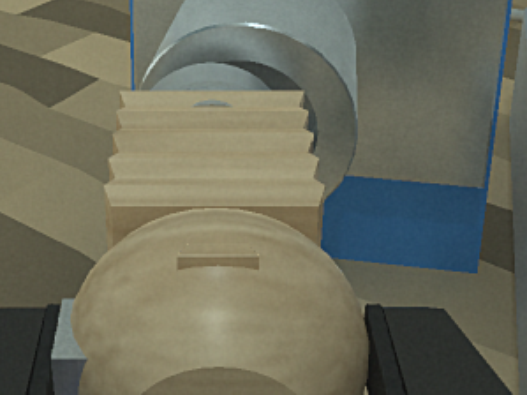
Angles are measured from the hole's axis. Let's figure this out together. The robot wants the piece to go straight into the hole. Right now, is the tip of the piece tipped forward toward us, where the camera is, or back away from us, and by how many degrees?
Forward toward us, 3 degrees.

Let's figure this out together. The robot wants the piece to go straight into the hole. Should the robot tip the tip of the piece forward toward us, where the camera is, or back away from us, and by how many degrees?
Back away from us, 3 degrees.

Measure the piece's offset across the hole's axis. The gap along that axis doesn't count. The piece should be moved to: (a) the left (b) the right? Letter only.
b

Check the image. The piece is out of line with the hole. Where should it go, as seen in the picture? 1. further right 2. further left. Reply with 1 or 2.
1

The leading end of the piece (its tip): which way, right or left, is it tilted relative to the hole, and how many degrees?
Left, 10°
